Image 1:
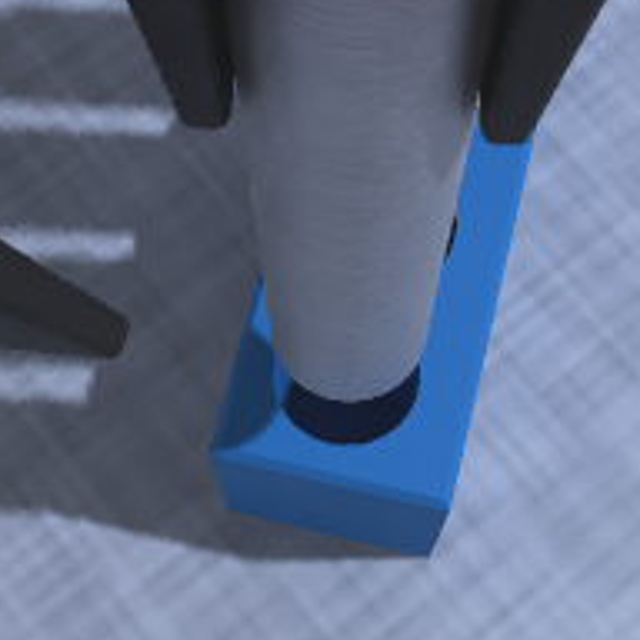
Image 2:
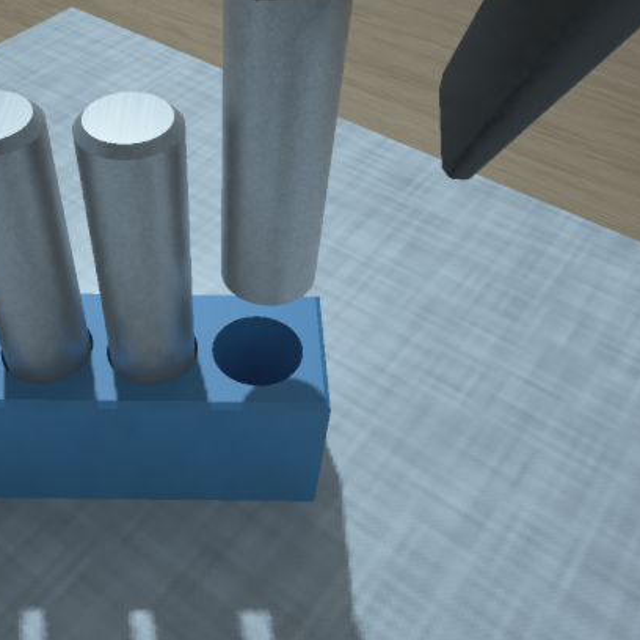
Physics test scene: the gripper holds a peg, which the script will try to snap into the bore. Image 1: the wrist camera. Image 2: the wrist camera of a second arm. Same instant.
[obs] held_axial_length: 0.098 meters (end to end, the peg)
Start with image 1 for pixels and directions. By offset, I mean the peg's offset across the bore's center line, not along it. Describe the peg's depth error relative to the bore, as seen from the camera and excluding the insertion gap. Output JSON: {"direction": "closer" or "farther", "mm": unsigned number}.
{"direction": "closer", "mm": 1}

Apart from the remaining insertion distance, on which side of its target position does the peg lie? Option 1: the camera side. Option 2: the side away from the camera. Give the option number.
1

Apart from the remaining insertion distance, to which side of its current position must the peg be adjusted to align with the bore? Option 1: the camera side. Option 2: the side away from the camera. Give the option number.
2
